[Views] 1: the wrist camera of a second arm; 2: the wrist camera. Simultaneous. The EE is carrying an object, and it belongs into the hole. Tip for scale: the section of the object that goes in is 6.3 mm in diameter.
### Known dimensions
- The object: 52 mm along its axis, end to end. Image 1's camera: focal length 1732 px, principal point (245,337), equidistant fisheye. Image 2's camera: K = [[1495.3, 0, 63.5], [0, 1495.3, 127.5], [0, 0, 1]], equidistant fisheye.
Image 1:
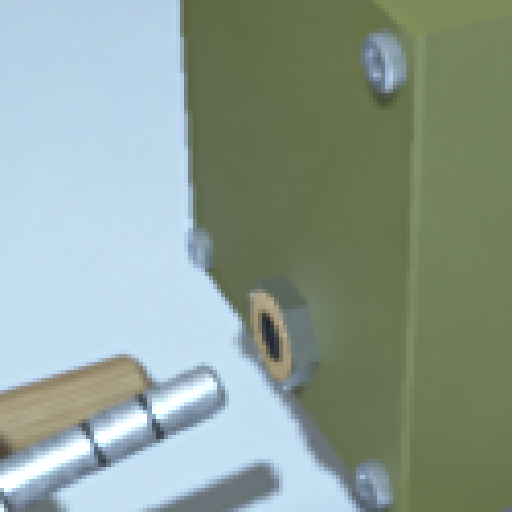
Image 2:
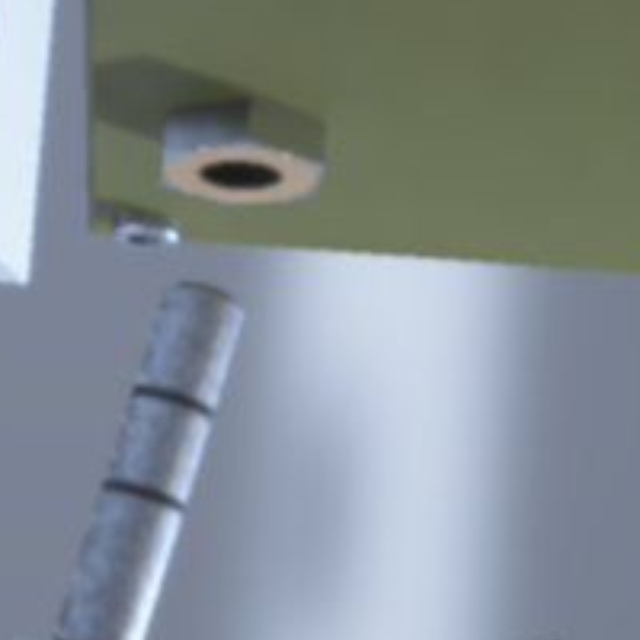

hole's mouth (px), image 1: (270,335)
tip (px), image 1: (219,383)
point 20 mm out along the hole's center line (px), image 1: (118,379)
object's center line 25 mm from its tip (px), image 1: (33,473)
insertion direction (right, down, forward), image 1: [0.92, -0.27, 0.30]
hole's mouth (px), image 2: (240,175)
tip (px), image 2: (206,292)
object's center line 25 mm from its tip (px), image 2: (109,598)
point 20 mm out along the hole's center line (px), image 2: (224,429)
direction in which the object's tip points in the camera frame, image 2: [0.31, -0.88, 0.36]
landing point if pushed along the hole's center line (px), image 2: (213,190)
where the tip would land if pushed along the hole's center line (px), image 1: (283,365)

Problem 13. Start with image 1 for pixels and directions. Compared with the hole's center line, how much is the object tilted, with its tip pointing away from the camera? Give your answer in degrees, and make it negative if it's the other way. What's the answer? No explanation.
-9

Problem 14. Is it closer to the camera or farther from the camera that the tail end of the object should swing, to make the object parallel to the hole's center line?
closer

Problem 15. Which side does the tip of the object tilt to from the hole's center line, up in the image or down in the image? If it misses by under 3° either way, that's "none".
up

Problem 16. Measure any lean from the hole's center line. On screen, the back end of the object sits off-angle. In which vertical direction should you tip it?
Up

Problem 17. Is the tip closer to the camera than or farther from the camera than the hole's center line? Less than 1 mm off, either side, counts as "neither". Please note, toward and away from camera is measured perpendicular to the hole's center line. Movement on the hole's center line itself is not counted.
closer

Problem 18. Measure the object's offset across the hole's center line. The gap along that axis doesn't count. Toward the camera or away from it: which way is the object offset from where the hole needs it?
Toward

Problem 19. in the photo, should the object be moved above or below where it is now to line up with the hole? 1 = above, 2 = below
1

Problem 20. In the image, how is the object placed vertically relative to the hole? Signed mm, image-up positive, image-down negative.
-4 mm
